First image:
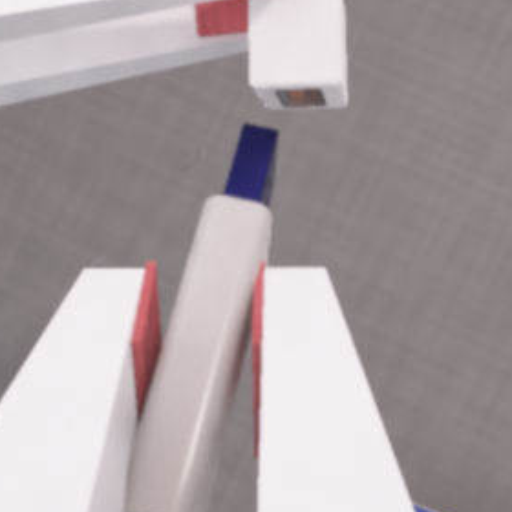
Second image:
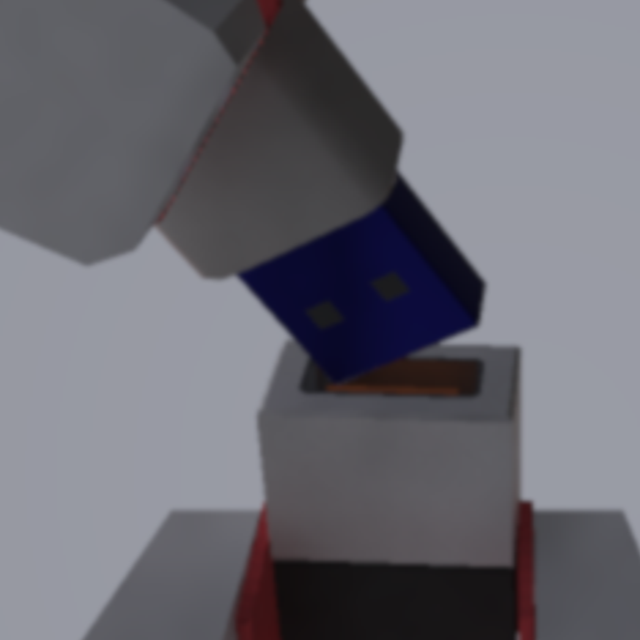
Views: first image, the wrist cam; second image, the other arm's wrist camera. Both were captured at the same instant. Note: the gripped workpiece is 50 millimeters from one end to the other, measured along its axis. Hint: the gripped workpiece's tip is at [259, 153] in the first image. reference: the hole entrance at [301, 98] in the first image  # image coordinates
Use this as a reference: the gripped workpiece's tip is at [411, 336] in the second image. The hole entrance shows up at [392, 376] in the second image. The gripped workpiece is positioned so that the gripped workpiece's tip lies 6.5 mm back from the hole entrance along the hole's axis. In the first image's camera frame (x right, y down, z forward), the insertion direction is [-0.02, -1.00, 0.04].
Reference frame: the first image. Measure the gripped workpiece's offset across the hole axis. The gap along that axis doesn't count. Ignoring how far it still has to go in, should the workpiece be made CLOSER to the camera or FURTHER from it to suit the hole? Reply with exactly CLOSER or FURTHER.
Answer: CLOSER
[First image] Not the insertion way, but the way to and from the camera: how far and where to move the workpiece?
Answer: 3 mm closer to the camera
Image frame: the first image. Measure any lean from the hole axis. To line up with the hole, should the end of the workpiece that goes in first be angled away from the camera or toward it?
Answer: toward
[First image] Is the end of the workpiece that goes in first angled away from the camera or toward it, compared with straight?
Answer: away
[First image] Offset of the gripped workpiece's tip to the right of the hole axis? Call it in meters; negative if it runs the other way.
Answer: -0.005
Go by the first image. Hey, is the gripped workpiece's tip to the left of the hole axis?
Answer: Yes
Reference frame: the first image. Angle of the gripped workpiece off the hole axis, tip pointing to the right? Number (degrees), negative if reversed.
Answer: +13
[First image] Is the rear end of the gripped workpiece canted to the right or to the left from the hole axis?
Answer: Left
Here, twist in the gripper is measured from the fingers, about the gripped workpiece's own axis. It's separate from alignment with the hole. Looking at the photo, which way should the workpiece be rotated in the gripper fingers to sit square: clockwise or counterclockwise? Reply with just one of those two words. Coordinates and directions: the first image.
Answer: counterclockwise
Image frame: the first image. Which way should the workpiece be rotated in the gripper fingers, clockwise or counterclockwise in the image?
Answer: Counterclockwise
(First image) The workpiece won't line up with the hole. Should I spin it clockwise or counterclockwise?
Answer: Spin it 5° counterclockwise.
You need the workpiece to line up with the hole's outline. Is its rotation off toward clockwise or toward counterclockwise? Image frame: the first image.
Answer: It's off toward clockwise.
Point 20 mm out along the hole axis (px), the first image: [305, 259]
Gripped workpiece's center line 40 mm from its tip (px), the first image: [180, 447]
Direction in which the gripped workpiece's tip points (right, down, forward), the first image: [0.20, -0.82, 0.53]
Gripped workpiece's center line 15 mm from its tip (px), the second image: [276, 176]
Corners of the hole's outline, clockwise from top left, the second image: [313, 356], [480, 361], [475, 396], [302, 391]
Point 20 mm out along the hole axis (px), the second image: [379, 115]
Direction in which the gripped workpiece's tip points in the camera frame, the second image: [0.53, 0.62, 0.58]
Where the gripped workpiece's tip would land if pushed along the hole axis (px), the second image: [414, 417]
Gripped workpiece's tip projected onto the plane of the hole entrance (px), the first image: [258, 102]
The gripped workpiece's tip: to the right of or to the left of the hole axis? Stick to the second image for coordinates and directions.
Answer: Right
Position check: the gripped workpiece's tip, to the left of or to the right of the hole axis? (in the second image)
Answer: Right
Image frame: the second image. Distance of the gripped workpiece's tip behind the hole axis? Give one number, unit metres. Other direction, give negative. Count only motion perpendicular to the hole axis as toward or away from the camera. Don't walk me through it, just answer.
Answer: -0.006
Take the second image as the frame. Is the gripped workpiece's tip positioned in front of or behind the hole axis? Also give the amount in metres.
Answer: In front, 0.006 m
